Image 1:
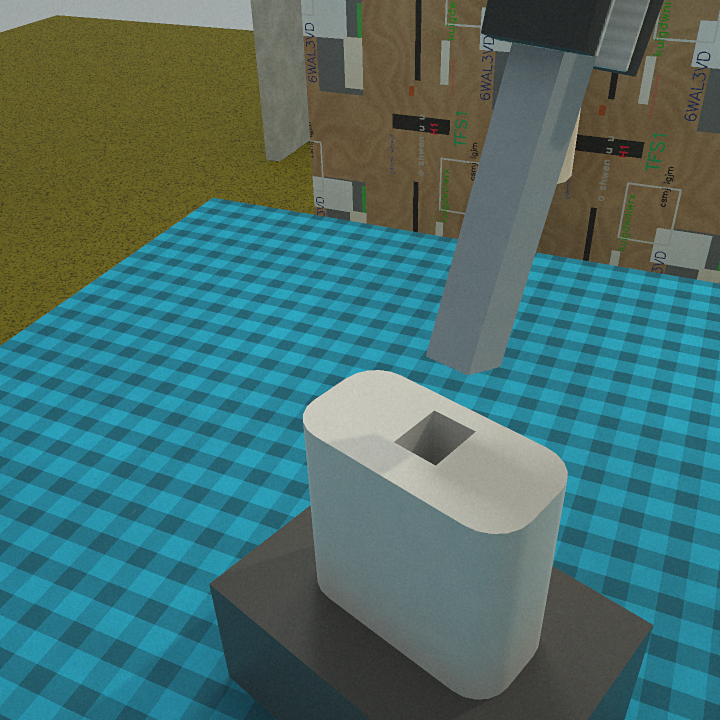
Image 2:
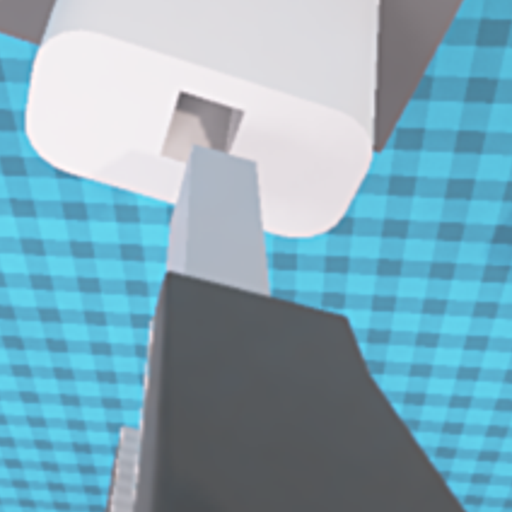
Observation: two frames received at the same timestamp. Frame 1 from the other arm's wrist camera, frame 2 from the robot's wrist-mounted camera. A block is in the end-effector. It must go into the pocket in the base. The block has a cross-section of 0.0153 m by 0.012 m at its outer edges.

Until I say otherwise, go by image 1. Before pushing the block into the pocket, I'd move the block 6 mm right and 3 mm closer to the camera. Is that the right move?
No. That move goes the wrong way. Swing the block's back end 13° left and 18° closer to the camera, pivoting on its tip. Shift the block 6 mm left and 3 mm closer to the camera. Then guide it straight in.
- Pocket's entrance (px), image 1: (435, 436)
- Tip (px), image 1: (463, 362)
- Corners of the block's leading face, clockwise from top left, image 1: (425, 356), (459, 349), (500, 367), (468, 376)
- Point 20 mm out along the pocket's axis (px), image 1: (437, 373)
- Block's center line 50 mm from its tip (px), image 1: (525, 151)
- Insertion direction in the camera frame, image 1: [0.03, 0.81, 0.58]
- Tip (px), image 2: (212, 192)
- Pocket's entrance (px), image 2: (201, 133)
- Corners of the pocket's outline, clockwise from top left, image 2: (179, 89), (245, 110), (221, 174), (159, 155)
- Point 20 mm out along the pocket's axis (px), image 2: (188, 202)
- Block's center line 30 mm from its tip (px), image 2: (212, 260)
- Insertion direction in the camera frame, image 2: [0.12, -0.82, 0.55]
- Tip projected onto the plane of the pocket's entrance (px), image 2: (225, 116)
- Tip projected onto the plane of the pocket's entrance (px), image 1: (459, 431)

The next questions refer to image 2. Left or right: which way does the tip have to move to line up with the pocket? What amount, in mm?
Left, 4 mm
